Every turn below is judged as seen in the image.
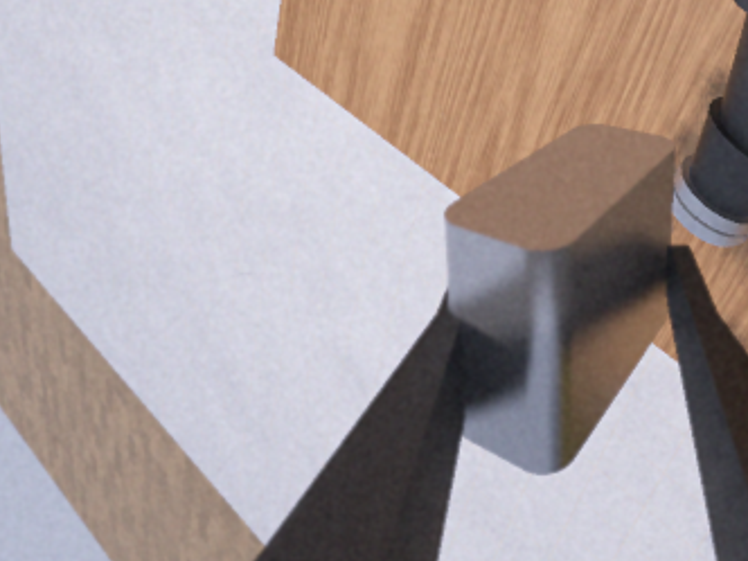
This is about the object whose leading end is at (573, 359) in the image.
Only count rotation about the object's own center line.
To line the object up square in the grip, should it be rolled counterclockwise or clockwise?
counterclockwise

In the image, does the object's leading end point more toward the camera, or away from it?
away
